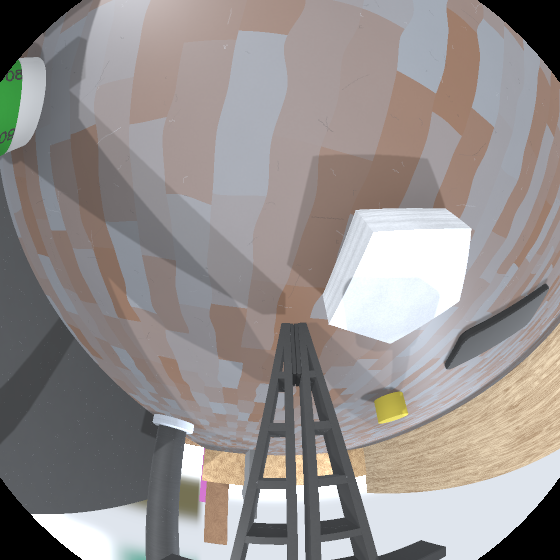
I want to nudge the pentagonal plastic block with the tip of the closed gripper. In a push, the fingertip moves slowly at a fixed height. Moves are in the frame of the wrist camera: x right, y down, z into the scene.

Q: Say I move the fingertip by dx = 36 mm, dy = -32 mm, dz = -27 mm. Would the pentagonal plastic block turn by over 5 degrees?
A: Yes

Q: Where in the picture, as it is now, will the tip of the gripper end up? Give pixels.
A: [387, 265]

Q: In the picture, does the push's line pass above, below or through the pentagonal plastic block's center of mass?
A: Above it

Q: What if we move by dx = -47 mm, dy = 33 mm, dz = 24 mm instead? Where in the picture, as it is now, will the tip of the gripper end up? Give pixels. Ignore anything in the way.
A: [219, 369]

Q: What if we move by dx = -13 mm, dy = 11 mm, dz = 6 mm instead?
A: [267, 348]
